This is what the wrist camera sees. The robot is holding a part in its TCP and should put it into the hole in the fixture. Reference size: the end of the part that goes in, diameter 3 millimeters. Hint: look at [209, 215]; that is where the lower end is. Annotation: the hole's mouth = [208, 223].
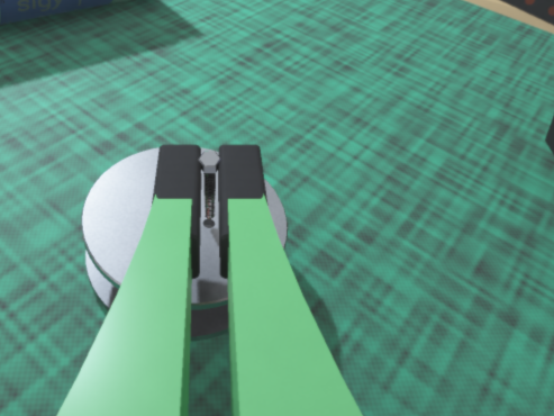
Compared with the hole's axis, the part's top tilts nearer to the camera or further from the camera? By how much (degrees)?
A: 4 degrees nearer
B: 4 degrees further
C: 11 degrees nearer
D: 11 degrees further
C
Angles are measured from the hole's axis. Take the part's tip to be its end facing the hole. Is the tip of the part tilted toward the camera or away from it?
away
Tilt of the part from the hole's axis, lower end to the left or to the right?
right
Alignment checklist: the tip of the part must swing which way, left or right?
left
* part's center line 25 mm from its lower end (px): [209, 160]
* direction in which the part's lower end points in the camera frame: [0.00, 0.58, 0.82]
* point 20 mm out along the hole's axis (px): [216, 171]
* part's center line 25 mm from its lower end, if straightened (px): [220, 146]
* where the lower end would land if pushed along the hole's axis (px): [208, 220]
